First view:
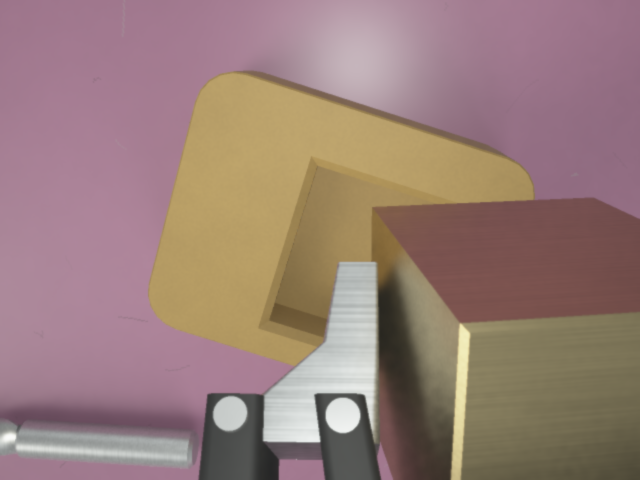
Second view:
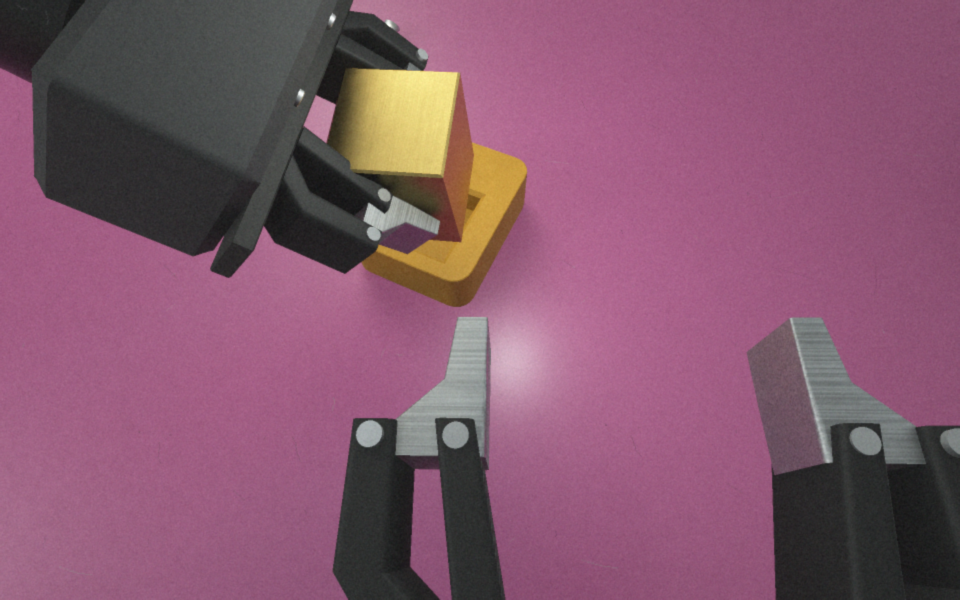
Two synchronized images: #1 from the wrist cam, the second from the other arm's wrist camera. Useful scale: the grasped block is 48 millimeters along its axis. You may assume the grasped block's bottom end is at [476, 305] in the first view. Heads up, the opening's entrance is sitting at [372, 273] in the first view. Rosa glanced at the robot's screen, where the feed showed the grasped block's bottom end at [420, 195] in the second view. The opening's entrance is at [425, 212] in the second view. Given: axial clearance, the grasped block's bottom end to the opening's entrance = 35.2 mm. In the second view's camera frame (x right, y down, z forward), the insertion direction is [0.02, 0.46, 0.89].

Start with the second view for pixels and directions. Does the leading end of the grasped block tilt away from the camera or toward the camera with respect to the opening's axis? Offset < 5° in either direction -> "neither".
Away
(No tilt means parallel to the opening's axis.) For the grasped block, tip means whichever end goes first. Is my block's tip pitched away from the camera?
Yes.
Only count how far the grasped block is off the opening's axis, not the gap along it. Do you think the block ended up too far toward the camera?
Yes
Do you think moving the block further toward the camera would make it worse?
Yes
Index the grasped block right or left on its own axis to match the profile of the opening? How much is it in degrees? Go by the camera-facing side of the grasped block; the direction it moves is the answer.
18° left
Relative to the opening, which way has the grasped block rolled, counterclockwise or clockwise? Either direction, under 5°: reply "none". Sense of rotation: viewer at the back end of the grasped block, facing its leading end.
Counterclockwise
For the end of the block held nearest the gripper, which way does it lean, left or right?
left
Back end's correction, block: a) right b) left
a
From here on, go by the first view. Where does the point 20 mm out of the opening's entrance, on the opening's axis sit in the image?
[375, 303]
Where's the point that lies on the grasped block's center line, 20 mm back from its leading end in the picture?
[521, 357]
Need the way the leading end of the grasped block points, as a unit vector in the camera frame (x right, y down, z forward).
[-0.12, -0.30, 0.95]
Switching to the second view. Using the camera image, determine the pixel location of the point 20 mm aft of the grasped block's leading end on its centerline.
[409, 168]
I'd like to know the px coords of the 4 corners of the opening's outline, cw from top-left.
[409, 169], [480, 196], [442, 259], [367, 228]
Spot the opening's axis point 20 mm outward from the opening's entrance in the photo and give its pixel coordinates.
[420, 184]
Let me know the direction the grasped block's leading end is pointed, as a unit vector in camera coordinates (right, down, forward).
[0.08, 0.31, 0.95]
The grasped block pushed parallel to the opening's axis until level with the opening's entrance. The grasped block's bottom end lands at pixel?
[429, 243]
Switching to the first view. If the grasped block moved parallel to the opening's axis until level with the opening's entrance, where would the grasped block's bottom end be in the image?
[449, 252]
